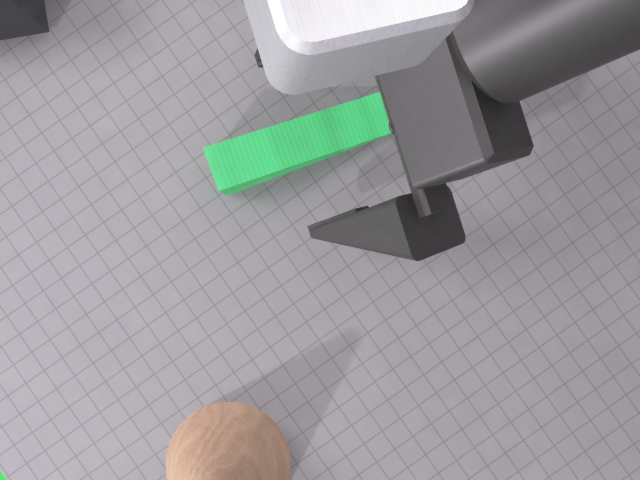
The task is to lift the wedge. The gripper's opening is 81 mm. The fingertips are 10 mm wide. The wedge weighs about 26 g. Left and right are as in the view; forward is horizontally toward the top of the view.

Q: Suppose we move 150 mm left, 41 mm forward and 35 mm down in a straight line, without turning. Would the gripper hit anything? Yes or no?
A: Yes
